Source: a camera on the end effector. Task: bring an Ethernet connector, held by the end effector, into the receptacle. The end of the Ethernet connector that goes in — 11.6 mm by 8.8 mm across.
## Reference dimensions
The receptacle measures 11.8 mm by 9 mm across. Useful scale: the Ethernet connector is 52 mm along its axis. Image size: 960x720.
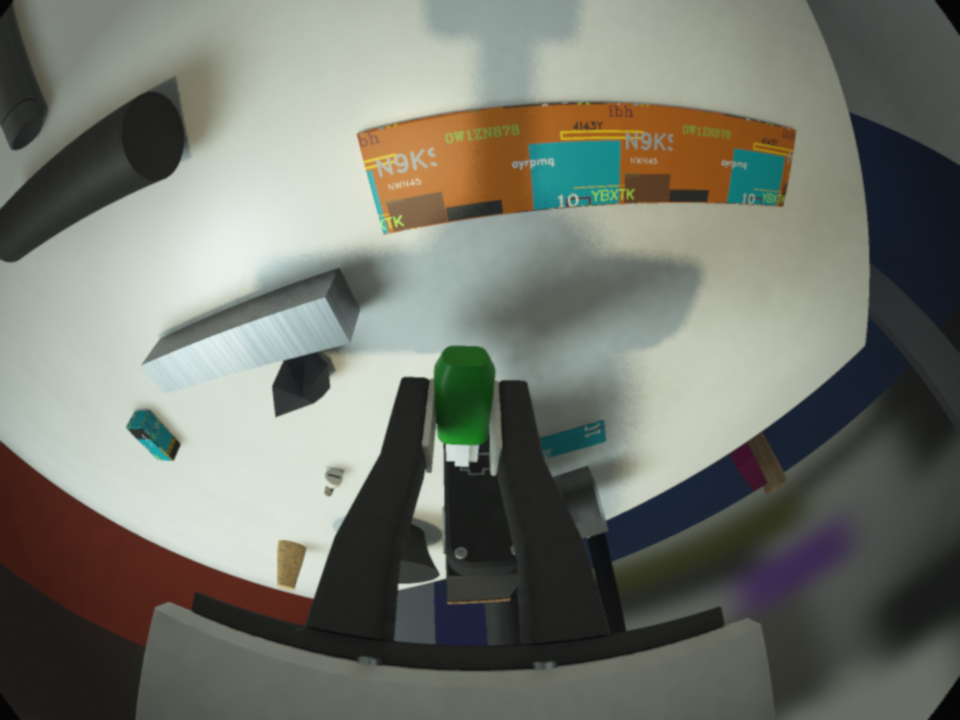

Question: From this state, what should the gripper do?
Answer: Roll the Ethernet connector 4° anticlockwise, as seen from its rear end. Shift the Ethernet connector 5.6 mm to the right and 3.2 mm further from the camera. Then slide it straight in.
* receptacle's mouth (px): x=475, y=461
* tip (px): x=461, y=454
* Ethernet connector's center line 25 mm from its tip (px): x=463, y=414
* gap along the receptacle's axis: 10.3 mm
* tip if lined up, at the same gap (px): x=476, y=448
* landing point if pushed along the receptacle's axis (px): x=461, y=467
